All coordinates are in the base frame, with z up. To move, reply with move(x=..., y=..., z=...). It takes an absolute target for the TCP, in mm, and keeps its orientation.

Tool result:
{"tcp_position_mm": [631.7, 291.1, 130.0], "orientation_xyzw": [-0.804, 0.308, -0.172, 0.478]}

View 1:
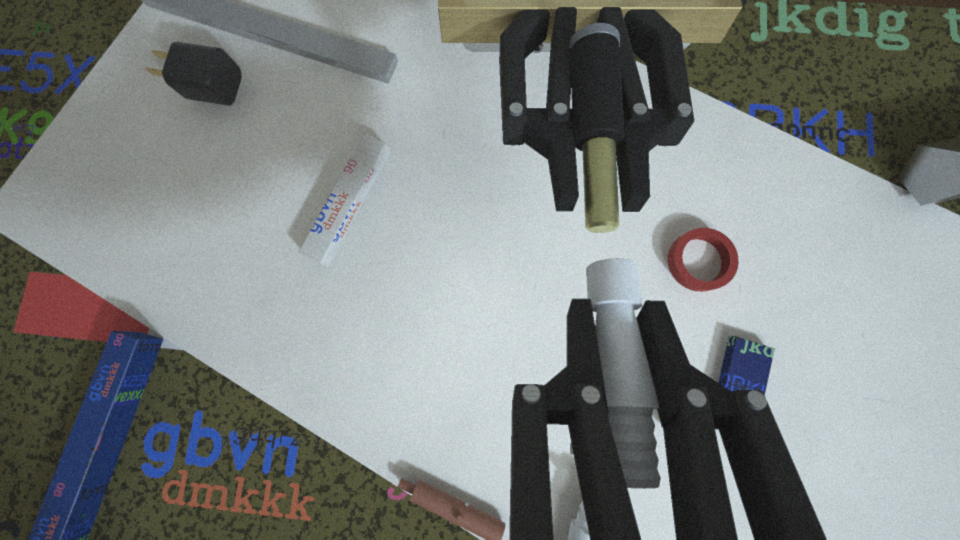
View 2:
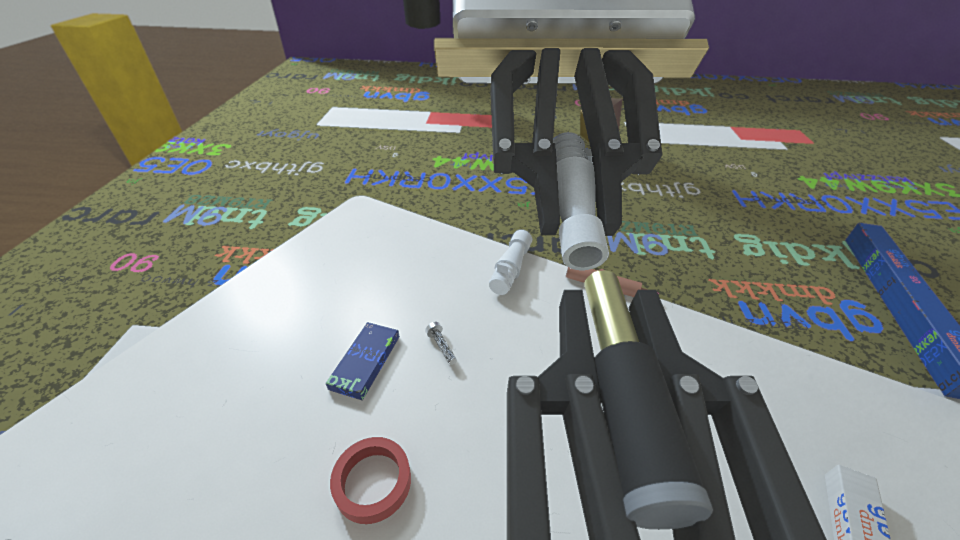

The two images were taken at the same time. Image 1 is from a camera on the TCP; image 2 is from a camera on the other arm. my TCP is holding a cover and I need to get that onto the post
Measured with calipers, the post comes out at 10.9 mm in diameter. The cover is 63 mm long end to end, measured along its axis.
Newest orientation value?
[-0.804, 0.308, -0.172, 0.478]
